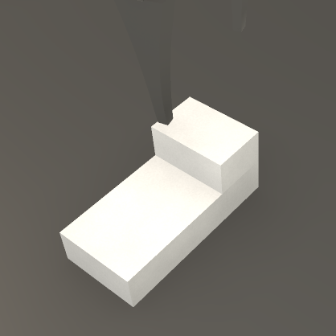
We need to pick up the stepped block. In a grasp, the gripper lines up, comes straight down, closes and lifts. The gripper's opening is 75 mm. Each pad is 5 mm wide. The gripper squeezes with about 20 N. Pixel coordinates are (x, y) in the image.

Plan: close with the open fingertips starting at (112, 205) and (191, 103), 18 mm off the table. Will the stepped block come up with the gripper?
No.
